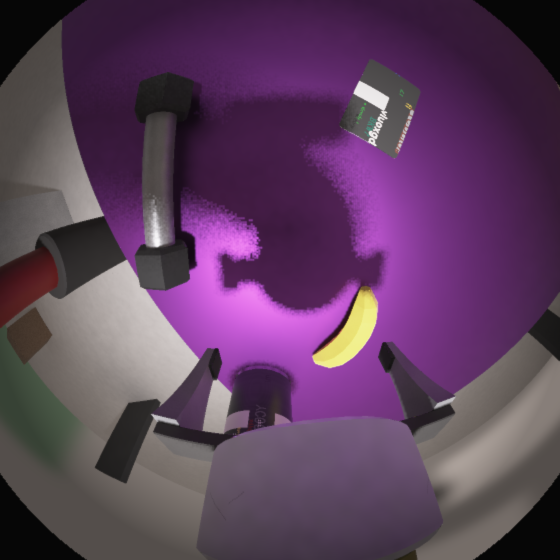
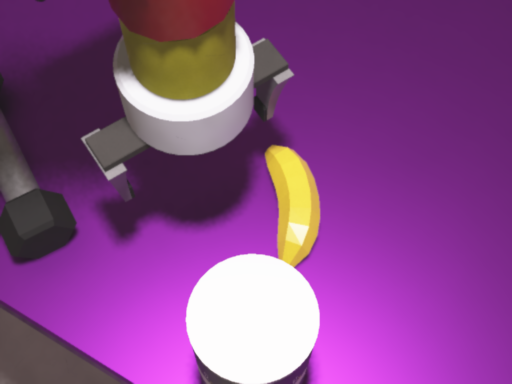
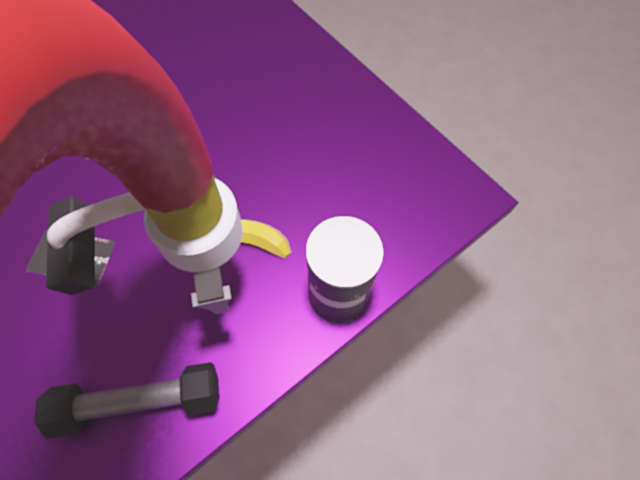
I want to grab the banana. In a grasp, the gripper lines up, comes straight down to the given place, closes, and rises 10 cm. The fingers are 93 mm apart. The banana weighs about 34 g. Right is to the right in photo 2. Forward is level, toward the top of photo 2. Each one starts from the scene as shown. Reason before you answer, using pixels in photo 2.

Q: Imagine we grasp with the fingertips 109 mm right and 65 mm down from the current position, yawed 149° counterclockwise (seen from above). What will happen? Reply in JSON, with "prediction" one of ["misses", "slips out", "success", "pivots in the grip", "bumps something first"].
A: Open fingertips: (292, 199) and (425, 194)
Their height above the table: 11 mm
Way in: a finger hits the banana at (293, 192).
Answer: {"prediction": "bumps something first"}

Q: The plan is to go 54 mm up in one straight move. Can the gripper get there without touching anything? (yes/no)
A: Path of the gripper's tip: (196, 151) to (189, 105)
Height above the table: 76 mm to 130 mm
Nothing is in the way.
Answer: yes
